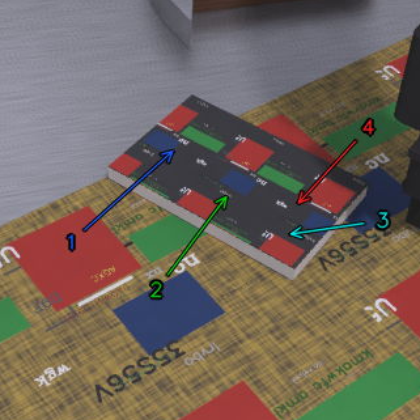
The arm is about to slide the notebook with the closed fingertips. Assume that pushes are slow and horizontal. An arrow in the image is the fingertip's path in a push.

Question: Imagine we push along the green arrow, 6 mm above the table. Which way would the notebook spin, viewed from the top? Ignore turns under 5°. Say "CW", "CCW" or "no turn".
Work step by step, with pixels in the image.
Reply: The push goes from (167, 275) to (226, 196).
In the image, it goes mostly up.
The center of mass is at (238, 180).
The push's line passes through the center of mass.
Pushing up, through the center of mass, slides it with almost no turn.
Answer: no turn
